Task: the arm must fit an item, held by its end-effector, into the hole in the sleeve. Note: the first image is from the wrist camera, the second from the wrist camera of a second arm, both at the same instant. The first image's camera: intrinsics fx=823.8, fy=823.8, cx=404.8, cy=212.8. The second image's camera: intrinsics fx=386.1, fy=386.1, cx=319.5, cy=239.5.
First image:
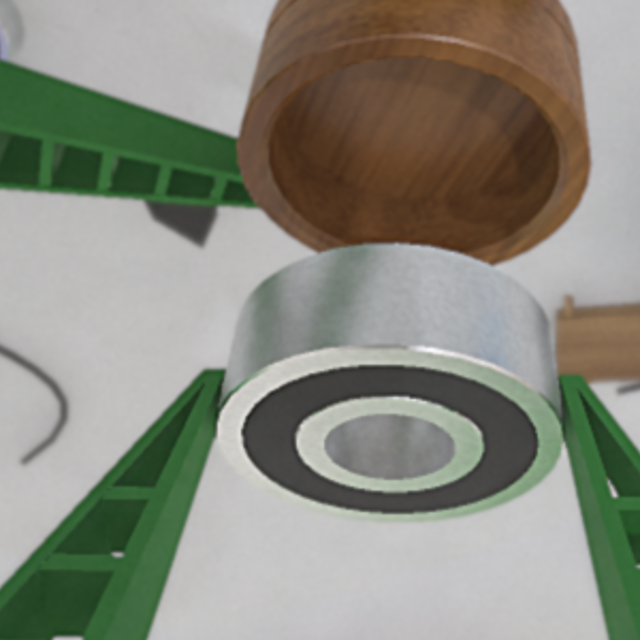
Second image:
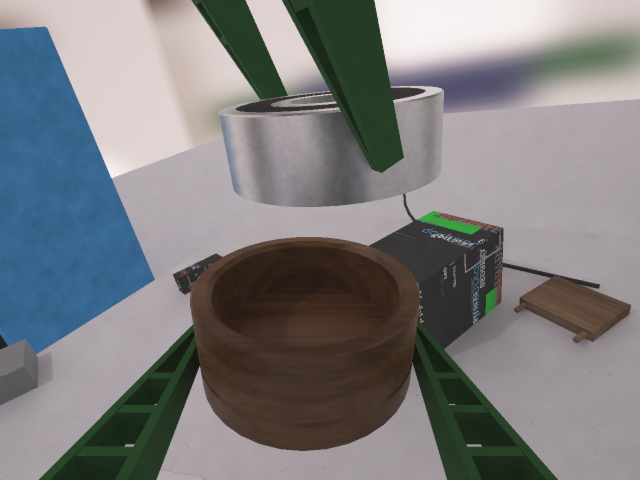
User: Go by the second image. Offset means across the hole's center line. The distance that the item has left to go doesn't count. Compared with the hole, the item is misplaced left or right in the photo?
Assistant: Right
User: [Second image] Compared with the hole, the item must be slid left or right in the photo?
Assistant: Left
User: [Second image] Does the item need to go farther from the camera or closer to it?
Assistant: Closer to the camera, by 1.2 mm.
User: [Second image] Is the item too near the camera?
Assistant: No
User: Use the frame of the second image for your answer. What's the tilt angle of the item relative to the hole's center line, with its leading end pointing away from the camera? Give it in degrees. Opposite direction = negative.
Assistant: 0
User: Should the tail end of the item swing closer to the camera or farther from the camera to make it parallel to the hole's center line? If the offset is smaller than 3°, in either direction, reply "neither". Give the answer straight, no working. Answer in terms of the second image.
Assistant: neither
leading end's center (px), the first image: [393, 350]
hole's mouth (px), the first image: [412, 176]
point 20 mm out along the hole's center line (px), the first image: [404, 291]
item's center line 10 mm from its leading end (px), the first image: [391, 418]
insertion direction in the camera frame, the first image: [0.06, -0.77, 0.64]
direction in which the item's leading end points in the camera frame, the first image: [0.02, -0.71, 0.70]
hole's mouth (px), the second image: [306, 281]
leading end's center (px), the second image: [335, 171]
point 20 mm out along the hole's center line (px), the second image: [304, 197]
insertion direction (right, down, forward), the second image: [0.00, 0.91, 0.41]
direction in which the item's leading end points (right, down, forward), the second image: [0.09, 0.91, 0.41]
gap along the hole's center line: 25.0 mm
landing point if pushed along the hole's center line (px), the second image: [333, 278]
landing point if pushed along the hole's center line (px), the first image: [404, 204]
